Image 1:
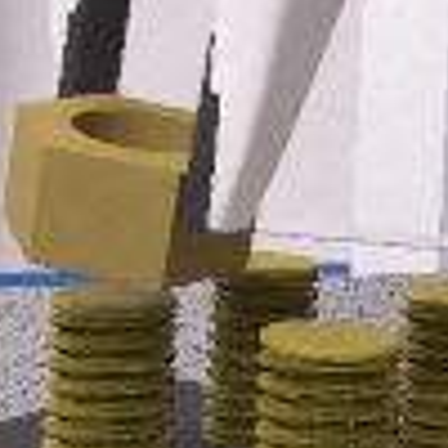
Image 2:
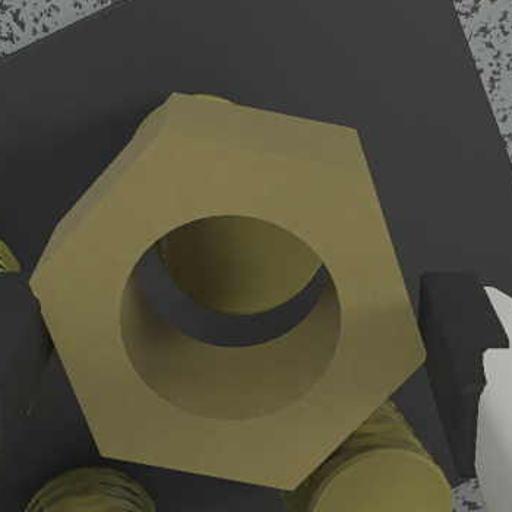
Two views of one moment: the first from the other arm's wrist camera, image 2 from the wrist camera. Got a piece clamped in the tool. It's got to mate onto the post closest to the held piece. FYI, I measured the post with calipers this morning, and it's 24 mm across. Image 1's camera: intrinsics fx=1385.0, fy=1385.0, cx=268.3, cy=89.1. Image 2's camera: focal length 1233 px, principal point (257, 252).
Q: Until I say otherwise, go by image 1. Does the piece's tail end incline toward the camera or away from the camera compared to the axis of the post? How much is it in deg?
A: toward, 12°

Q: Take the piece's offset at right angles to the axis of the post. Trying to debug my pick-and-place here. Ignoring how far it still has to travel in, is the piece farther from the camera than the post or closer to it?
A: Closer

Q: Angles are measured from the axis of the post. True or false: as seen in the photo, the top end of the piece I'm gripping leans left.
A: False

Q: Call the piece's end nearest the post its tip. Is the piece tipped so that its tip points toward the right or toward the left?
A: Its tip points toward the left.
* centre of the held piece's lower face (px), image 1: (123, 241)
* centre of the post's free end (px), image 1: (114, 294)
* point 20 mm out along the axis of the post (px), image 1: (119, 182)
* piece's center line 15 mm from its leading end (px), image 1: (136, 159)
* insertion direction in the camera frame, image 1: [-0.05, 1.00, 0.05]
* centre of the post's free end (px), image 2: (247, 236)
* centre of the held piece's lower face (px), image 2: (233, 258)
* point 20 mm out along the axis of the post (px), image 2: (284, 288)
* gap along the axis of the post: 10.1 mm
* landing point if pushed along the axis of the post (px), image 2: (217, 233)
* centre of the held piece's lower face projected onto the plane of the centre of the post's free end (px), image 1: (121, 299)

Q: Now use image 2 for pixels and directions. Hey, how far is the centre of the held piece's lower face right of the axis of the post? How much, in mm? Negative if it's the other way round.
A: -4.0
